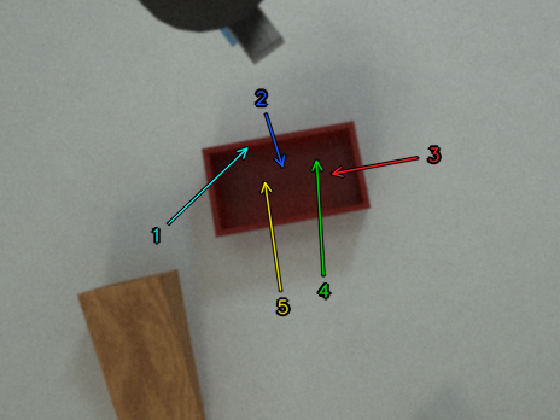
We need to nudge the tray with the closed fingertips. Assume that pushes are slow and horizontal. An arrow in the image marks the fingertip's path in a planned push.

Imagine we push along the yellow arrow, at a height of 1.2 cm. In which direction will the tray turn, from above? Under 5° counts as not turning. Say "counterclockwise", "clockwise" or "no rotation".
clockwise
